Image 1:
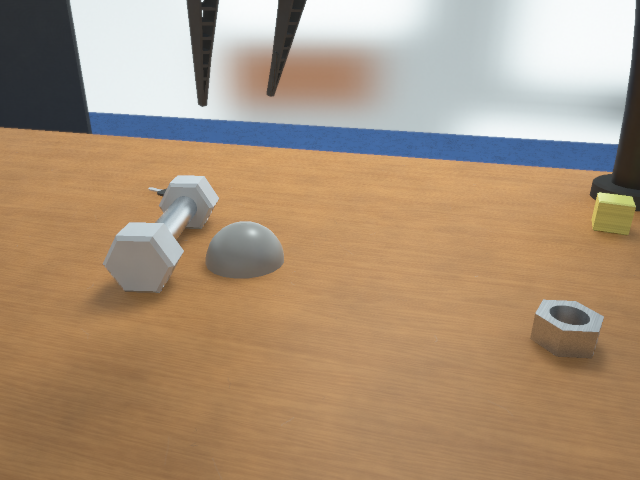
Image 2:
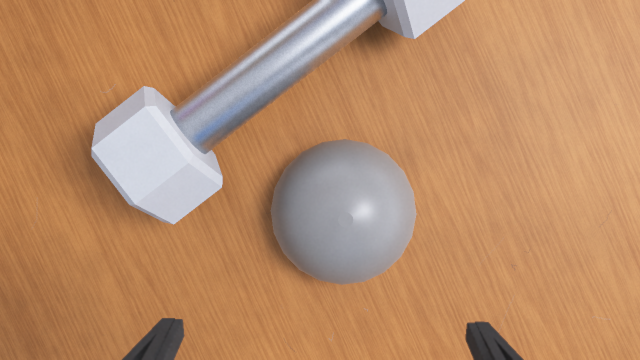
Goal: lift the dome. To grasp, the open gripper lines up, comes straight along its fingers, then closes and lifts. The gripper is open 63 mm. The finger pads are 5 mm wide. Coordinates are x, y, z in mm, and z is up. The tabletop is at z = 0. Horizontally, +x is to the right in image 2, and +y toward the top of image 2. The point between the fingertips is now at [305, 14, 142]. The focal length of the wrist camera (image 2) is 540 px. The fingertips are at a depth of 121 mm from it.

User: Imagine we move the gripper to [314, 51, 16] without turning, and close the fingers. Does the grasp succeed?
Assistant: No.
